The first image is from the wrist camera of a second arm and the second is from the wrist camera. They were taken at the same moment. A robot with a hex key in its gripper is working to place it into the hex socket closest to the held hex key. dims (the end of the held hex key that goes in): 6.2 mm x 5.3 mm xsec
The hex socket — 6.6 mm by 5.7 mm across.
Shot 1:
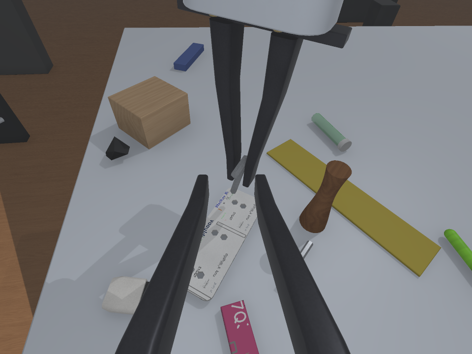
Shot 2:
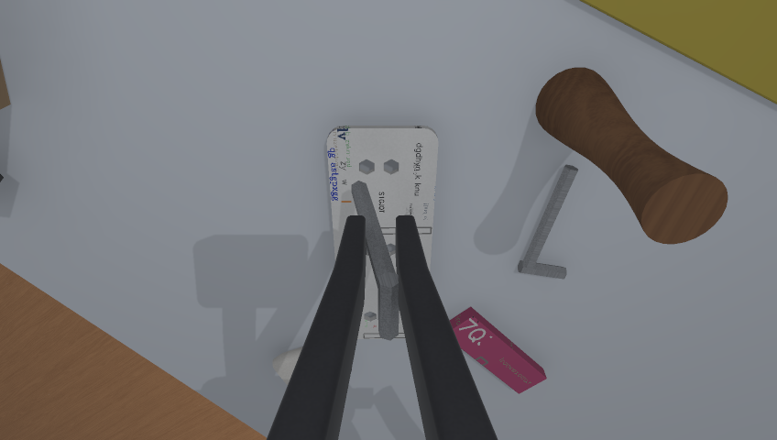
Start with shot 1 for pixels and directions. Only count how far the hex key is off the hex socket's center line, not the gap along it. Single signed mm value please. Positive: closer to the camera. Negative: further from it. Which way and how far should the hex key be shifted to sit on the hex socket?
1
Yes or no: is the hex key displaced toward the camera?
No
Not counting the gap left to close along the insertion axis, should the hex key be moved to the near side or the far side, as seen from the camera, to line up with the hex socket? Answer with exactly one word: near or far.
near
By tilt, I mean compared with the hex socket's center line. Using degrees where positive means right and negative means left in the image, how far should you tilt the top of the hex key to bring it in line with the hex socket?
-9°
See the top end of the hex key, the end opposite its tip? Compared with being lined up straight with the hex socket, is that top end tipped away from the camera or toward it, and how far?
Toward the camera, 8 degrees.
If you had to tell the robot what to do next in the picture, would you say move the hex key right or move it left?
I'd say move it right.
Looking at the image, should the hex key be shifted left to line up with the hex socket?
No
